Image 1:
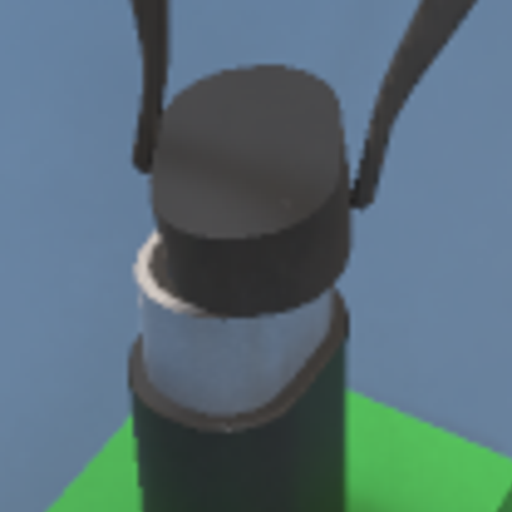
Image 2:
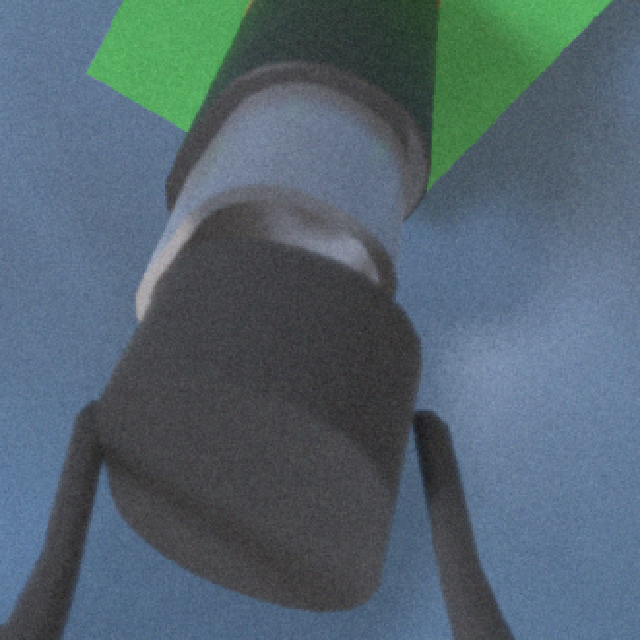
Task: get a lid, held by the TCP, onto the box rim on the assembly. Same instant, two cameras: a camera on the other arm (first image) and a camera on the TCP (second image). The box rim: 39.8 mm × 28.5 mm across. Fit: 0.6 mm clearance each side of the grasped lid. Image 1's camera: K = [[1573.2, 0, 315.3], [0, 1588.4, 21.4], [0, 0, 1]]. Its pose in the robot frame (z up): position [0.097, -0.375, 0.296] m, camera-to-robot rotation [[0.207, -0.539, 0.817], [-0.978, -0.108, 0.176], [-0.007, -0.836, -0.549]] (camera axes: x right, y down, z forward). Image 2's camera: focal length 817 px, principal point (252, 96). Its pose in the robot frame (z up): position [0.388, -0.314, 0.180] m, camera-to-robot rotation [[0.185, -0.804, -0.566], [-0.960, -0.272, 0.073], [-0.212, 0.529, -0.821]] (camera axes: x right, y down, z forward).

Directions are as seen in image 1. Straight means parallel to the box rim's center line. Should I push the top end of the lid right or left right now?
Right
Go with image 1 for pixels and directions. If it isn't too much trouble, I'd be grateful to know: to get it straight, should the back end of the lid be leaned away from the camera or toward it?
Away
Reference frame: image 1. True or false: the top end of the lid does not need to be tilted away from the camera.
False
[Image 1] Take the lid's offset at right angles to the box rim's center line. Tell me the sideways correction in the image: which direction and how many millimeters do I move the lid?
Left, 4.8 mm
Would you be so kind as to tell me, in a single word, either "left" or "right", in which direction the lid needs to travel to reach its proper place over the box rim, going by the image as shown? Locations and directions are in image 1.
left
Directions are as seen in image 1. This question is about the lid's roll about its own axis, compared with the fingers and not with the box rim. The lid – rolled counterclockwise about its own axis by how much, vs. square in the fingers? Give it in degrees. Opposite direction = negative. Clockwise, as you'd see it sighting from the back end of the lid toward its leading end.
+1
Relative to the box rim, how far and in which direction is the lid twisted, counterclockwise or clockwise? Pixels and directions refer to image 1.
It's twisted 28° counterclockwise.
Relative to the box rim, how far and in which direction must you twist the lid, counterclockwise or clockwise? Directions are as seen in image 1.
Twist it 28° clockwise.
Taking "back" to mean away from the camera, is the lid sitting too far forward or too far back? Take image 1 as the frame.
too far forward
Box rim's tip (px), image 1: (235, 242)
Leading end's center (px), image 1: (261, 225)
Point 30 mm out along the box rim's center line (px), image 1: (229, 108)
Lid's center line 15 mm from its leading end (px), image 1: (249, 161)
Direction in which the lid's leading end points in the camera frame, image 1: [0.11, 0.80, 0.59]
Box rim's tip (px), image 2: (258, 300)
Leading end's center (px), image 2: (286, 364)
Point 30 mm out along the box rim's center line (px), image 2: (198, 517)
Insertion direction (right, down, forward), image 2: [0.21, -0.53, 0.82]
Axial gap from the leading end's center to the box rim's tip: 6.8 mm
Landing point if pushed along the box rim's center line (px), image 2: (295, 323)
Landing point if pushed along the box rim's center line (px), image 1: (262, 254)
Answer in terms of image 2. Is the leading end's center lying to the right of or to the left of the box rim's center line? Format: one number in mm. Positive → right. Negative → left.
+5.5
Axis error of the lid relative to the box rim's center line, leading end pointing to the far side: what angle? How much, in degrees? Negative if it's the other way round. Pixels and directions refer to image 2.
-4
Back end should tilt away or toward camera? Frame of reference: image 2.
toward
